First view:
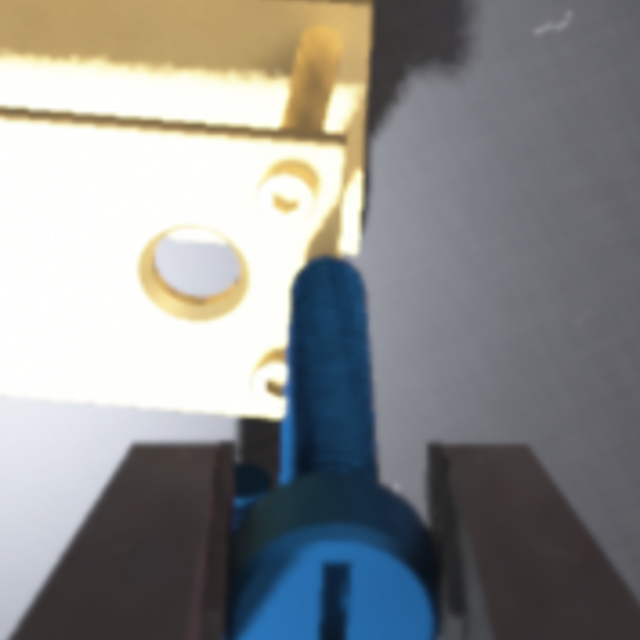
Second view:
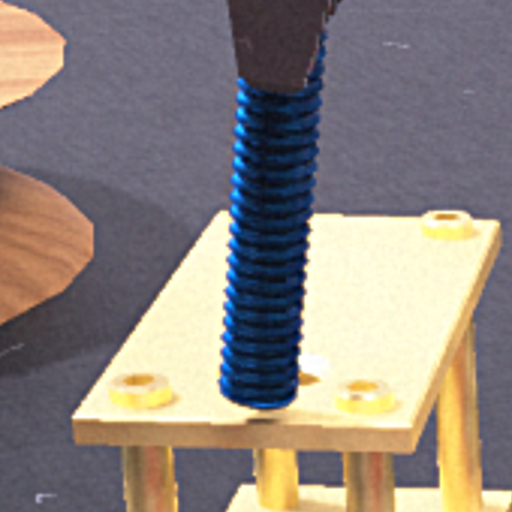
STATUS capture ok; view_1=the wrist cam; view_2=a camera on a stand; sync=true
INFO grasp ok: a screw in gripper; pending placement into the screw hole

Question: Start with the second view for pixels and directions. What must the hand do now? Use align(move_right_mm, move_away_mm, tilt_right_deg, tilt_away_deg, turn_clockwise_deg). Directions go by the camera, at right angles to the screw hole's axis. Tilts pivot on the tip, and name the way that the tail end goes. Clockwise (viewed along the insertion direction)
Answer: align(1.9, 13.7, -8, 7, 0)

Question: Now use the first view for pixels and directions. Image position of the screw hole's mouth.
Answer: (193,274)

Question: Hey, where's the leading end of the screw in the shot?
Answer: (326,289)

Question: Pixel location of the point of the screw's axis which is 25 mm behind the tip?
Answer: (329,407)

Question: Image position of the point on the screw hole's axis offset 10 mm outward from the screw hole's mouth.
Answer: (176,329)

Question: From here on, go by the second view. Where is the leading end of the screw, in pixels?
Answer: (257,394)

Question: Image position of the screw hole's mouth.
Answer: (275,370)

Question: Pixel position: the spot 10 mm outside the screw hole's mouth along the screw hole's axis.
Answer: (267,277)

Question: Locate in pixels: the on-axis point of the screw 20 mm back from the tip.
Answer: (271,207)

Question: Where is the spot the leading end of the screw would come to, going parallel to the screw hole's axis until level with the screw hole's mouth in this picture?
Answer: (259,416)

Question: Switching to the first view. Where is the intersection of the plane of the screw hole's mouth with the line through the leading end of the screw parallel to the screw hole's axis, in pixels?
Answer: (329,277)
